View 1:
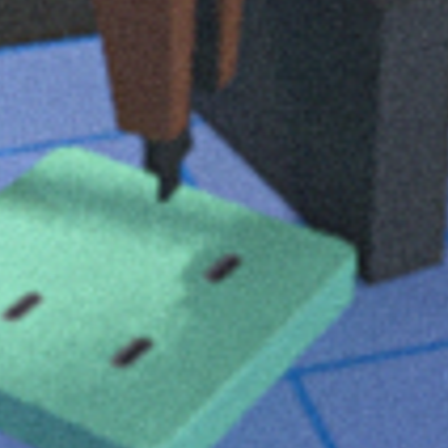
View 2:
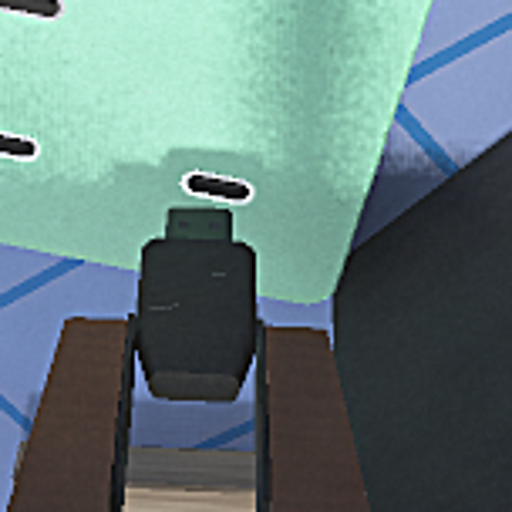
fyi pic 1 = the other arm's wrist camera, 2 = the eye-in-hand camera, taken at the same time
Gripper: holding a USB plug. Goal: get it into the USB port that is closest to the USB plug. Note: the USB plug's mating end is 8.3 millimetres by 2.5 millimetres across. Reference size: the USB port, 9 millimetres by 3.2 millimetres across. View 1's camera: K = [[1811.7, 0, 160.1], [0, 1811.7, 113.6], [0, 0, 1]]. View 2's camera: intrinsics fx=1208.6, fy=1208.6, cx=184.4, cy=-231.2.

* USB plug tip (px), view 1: [169, 193]
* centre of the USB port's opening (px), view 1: [223, 268]
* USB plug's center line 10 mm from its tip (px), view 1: [167, 146]
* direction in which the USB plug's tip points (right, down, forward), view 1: [0.03, 0.89, 0.46]
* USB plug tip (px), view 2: [199, 213]
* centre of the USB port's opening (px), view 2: [217, 187]
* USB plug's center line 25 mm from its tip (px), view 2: [194, 384]
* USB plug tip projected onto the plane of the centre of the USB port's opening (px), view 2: [207, 129]
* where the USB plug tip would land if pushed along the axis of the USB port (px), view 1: [170, 260]

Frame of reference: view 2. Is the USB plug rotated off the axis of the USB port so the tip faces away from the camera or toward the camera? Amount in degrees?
away, 2°

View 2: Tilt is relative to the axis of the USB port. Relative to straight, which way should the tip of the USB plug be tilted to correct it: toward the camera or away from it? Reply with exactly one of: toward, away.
toward

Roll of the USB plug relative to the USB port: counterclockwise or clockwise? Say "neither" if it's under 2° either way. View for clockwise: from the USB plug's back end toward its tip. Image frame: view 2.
counterclockwise

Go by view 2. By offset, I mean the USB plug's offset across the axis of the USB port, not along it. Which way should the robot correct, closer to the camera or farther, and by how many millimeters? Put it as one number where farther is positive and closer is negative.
+10.2 mm

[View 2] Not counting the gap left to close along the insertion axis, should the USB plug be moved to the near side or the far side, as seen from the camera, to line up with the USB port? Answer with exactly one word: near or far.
far

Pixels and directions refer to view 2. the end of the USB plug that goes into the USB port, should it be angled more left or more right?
right

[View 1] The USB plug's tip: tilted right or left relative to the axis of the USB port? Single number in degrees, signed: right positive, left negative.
1
